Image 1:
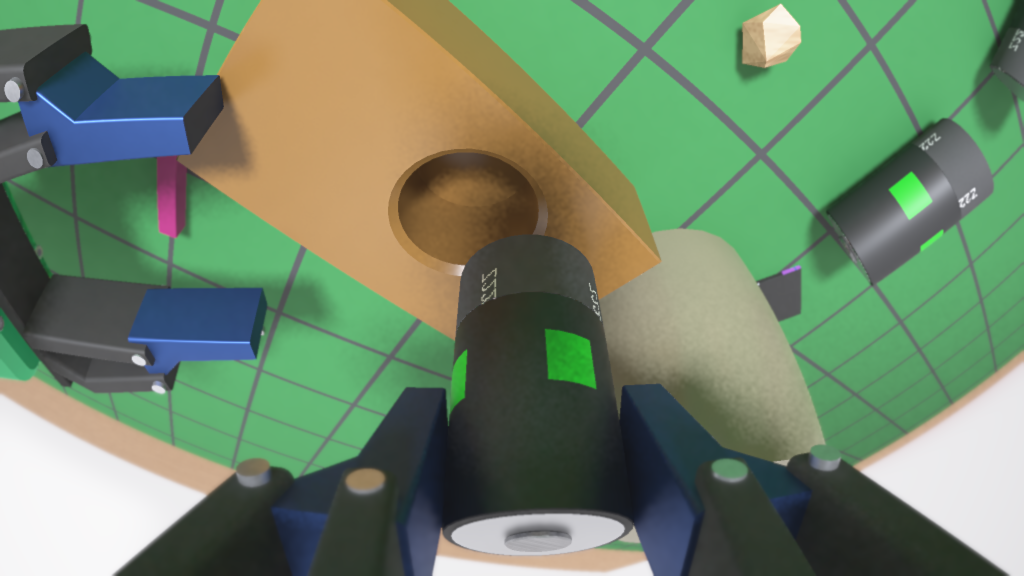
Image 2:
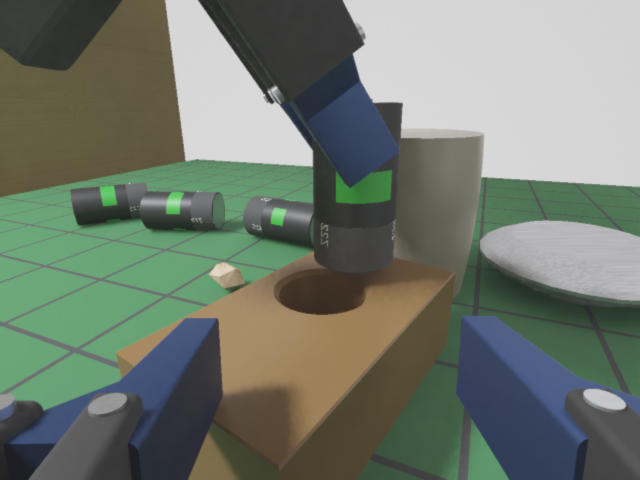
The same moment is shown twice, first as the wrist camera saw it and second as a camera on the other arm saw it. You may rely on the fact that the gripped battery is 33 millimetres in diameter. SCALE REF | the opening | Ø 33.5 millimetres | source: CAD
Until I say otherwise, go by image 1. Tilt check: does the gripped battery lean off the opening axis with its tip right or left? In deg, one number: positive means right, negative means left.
0
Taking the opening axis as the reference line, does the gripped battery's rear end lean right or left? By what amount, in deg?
0°
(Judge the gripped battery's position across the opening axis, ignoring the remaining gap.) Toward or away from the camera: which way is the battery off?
Away from the camera
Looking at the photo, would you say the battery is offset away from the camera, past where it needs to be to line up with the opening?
Yes
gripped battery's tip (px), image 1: [527, 285]
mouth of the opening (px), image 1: [467, 219]
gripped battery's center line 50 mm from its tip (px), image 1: [536, 481]
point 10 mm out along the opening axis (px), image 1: [464, 247]
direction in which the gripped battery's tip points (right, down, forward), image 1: [-0.01, -0.71, 0.70]
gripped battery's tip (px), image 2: [353, 256]
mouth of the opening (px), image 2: [322, 288]
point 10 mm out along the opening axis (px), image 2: [322, 264]
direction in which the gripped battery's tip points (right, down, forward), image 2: [0.01, 0.94, 0.34]
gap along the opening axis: 6.2 mm
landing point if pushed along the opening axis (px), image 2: [352, 270]
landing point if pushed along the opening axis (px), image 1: [526, 268]
